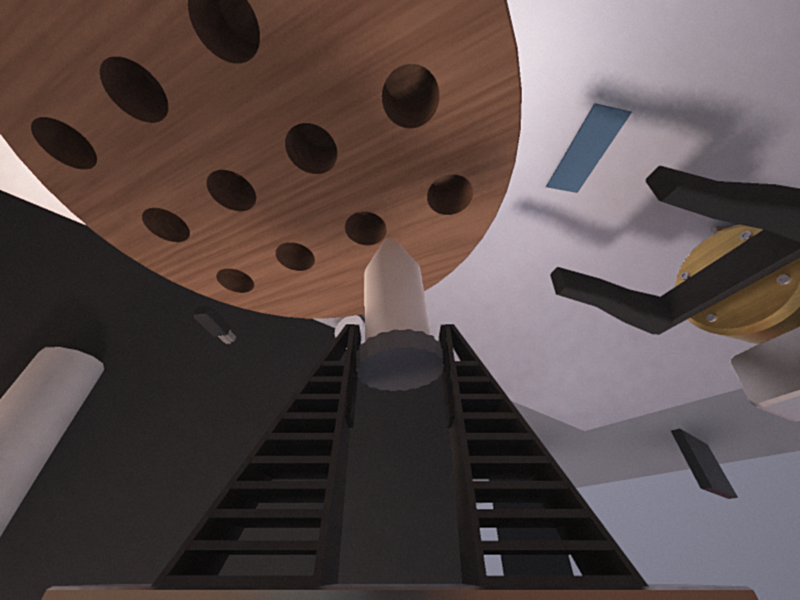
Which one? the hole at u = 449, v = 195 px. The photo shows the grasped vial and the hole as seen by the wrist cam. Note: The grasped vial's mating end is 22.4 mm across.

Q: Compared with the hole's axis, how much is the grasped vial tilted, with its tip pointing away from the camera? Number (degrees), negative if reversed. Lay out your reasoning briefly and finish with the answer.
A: Tip at (390, 242)
50 mm back along its center line: (398, 337)
If it were straight, that would be at (387, 338)
The difference has a component of 0.1 px toward the camera
At about 1.67 px/mm, that's 0.1 / 1.67 = 0.1 mm
Its tail end leans asin(0.1 / 50) = 0° that way
So: 0

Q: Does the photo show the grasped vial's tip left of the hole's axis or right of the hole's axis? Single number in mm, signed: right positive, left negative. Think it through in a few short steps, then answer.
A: Tip at (390, 242), hole at (449, 195)
Gap along the axis ≈ 32.6 mm
Pushed straight in, it lands at (391, 200)
Its miss has a component of 58.8 px left
Scale that way ≈ 2.01 px/mm
Offset = 58.8 / 2.01 = 29.3 mm
So: -29.3

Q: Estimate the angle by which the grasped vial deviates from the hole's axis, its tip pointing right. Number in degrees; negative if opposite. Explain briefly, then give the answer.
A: Tip at (390, 242)
50 mm back along its center line: (398, 337)
If it were straight, that would be at (387, 338)
The difference has a component of 10.9 px right
At about 2.93 px/mm, that's 10.9 / 2.93 = 3.7 mm
Its tail end leans asin(3.7 / 50) = 4° that way, so its tip points left
So: -4
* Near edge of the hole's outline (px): (450, 174)
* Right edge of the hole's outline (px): (473, 193)
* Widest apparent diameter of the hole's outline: 47 px
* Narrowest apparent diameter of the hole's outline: 40 px
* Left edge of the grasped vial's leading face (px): (383, 243)
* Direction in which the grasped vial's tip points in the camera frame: [-0.07, -0.76, 0.65]
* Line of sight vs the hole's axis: 33°
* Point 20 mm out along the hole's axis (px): (454, 220)
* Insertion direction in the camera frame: [0.00, -0.77, 0.64]
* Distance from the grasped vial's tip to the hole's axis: 29.2 mm
